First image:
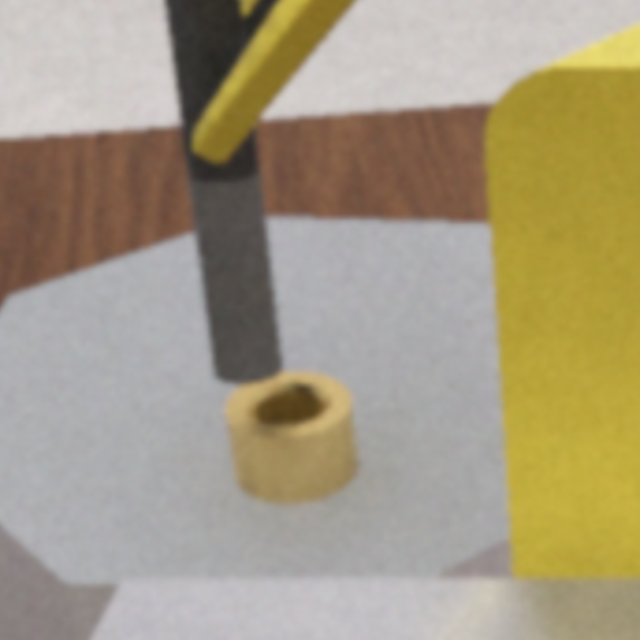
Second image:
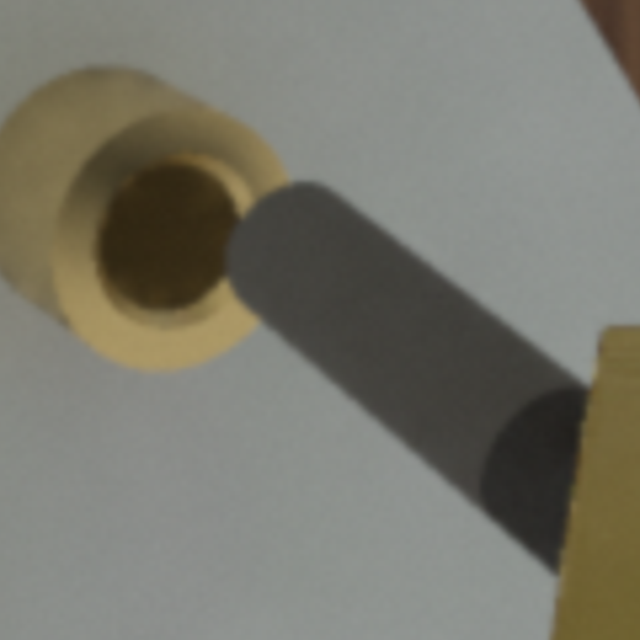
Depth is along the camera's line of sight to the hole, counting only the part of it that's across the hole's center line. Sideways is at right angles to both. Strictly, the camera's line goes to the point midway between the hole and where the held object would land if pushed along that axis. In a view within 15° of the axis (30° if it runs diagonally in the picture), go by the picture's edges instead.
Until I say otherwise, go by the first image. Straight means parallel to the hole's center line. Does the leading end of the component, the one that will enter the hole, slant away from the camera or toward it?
toward
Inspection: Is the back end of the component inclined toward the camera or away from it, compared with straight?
The back end is inclined 7° away from the camera.
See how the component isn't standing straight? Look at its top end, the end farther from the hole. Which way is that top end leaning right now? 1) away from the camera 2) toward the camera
1
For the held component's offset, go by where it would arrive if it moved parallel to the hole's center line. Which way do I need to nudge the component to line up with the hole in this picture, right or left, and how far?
Right, 5.0 mm
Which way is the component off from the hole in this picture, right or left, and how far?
Left, 5.0 mm
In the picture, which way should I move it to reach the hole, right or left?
right
